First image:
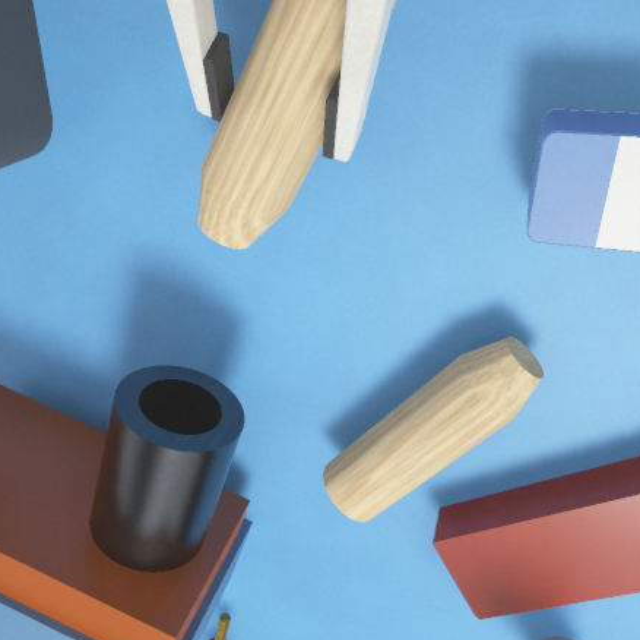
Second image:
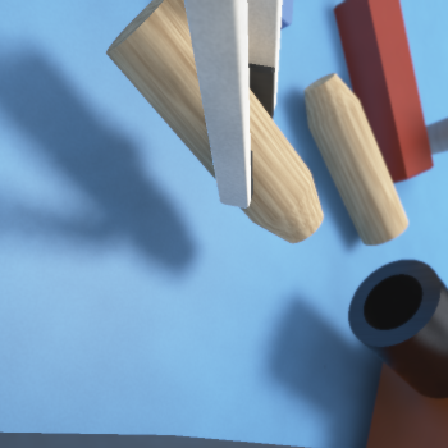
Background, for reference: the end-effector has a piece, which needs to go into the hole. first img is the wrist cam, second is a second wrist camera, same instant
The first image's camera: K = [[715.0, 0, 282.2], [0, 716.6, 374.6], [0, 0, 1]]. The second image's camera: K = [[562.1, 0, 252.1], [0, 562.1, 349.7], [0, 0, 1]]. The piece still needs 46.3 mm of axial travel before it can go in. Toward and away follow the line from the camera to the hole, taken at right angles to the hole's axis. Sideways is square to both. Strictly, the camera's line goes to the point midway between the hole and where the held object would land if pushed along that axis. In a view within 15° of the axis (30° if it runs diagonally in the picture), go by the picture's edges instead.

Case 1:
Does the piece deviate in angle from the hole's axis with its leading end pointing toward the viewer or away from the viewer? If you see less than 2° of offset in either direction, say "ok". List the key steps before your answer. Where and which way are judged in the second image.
If it were straight, the piece would be seen about 53° from end-on
It's seen about 61° from end-on
Its tail end leans 61 - 53 = 8° away from the viewer, so its leading end points toward the viewer
Answer: Toward
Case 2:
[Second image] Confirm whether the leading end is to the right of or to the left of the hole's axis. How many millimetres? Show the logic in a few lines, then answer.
Leading end at [304, 226], hole at [392, 301]
Gap along the axis ≈ 46.3 mm
Pushed straight in, it lands at [382, 307]
Its miss has a component of 10.9 px to the left
Scale that way ≈ 3.12 px/mm
Offset = 10.9 / 3.12 = 3.5 mm
Answer: Left, 3.5 mm
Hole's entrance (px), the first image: [181, 405]
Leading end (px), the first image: [223, 232]
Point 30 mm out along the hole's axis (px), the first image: [208, 304]
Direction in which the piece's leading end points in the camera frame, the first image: [-0.44, 0.73, 0.52]
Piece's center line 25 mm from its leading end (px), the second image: [249, 158]
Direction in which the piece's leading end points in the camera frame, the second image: [0.60, 0.57, 0.56]
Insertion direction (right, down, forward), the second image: [0.62, 0.43, 0.66]
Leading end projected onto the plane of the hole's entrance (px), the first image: [180, 396]
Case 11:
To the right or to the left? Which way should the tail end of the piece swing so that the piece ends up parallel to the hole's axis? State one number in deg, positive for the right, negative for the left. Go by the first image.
-10
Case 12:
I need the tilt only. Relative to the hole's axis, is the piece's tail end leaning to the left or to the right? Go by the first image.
Right
